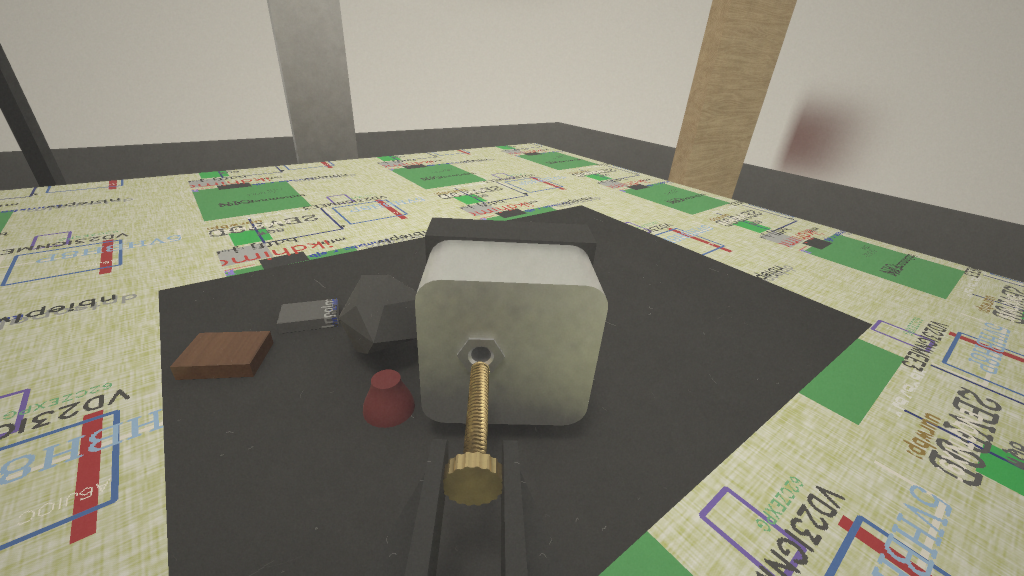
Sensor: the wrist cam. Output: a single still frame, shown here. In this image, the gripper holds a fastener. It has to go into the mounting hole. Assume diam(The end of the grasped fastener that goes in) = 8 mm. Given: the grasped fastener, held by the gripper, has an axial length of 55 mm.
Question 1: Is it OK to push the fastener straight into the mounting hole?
Yes. It's lined up and straight, so push it straight in.
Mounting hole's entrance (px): (480, 356)
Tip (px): (480, 368)
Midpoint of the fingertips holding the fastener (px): (475, 448)
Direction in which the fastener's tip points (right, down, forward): [-0.03, -0.49, 0.87]
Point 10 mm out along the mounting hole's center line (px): (480, 371)
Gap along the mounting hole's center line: 8 mm
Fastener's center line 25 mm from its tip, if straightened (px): (477, 412)
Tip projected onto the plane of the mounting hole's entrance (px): (480, 356)
